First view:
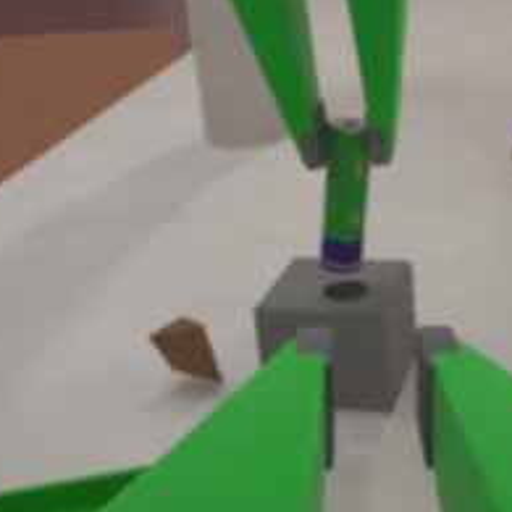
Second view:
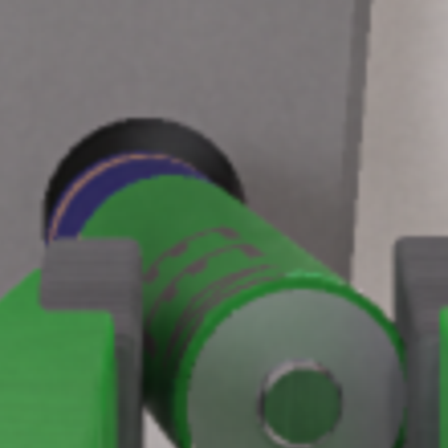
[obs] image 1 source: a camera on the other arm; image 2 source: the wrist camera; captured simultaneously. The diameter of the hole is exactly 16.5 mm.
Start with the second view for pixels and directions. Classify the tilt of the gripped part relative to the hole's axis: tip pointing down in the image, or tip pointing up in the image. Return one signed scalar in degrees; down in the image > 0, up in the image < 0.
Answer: -1
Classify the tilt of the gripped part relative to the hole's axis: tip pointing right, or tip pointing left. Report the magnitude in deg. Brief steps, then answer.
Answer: Tip at (137, 243)
50 mm back along its center line: (296, 400)
If it were straight, that would be at (160, 389)
The difference has a component of 137.5 px right
At about 17.49 px/mm, that's 137.5 / 17.49 = 7.9 mm
Its rear end leans asin(7.9 / 50) = 9° that way, so its tip points left
=> 9 degrees left
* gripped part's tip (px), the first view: (340, 264)
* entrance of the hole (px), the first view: (345, 290)
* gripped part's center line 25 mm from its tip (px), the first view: (345, 196)
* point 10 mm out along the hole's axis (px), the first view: (343, 263)
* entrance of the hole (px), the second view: (144, 220)
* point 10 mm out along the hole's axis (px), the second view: (148, 240)
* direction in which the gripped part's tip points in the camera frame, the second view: [-0.19, -0.05, 0.98]
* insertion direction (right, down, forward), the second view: [-0.04, -0.03, 1.00]
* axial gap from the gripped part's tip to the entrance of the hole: 9.6 mm
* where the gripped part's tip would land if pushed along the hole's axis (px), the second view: (134, 223)
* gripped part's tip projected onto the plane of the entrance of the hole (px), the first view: (343, 290)
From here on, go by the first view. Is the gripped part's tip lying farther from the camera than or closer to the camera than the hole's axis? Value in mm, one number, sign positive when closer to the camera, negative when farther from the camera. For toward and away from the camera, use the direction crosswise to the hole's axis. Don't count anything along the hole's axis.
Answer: 0.1
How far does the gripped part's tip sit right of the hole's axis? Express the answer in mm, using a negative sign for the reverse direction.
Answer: -0.9
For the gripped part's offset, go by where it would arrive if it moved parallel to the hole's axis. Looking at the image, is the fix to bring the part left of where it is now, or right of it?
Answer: The fix is to bring it right.
